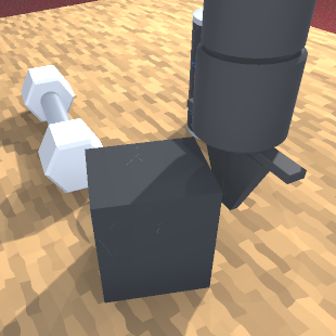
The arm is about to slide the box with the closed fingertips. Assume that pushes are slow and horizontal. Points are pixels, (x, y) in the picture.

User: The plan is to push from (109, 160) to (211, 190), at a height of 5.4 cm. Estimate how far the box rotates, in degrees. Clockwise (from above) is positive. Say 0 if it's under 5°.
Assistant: 31

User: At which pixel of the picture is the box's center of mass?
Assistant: (148, 220)

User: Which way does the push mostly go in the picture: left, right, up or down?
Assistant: right
